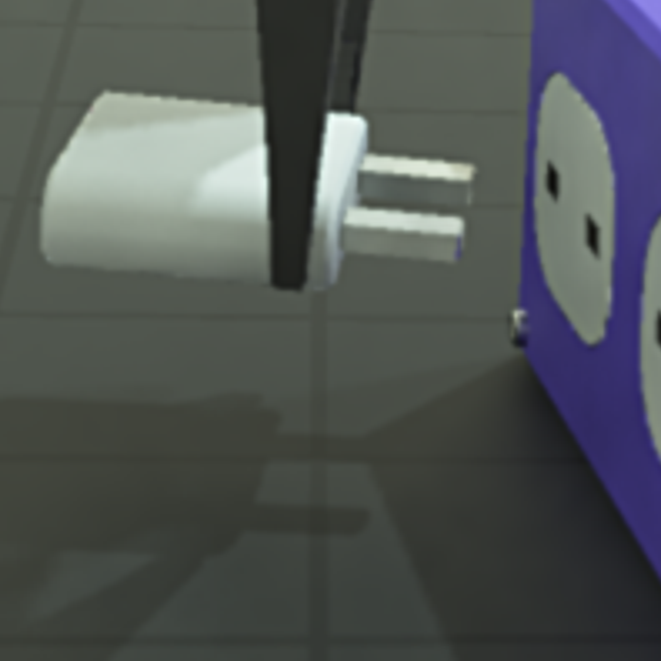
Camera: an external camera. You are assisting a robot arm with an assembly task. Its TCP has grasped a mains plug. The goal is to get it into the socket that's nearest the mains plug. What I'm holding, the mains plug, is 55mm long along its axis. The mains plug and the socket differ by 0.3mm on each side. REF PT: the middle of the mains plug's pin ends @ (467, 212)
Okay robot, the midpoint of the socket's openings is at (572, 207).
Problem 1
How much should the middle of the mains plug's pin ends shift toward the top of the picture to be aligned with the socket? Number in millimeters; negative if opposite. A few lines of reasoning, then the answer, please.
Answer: Tip at (467, 212), socket at (572, 207)
Gap along the axis ≈ 15.1 mm
Pushed straight in, it lands at (572, 207)
Its miss has a component of 0.5 px toward the top of the picture
Scale that way ≈ 7.06 px/mm
Offset = 0.5 / 7.06 = 0.1 mm
Final answer: -0.1
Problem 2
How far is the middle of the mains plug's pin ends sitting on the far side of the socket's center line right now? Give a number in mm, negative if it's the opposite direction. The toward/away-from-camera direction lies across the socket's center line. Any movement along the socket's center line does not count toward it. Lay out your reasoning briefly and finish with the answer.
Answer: Tip at (467, 212), socket at (572, 207)
Gap along the axis ≈ 15.1 mm
Pushed straight in, it lands at (572, 207)
Its miss has a component of 0.1 px nearer to the camera
Scale that way ≈ 1.82 px/mm
Offset = 0.1 / 1.82 = 0.1 mm
Final answer: -0.1
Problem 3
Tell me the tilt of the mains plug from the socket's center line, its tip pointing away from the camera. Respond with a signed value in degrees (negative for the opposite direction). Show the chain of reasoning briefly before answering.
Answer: If it were straight, the mains plug would be seen about 77° from end-on
It's seen about 92° from end-on
Its rear end leans 92 - 77 = 15° further from the camera, so its tip points nearer to the camera
Final answer: -15
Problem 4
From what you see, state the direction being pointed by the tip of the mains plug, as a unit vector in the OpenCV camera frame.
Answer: [1.00, 0.10, 0.02]
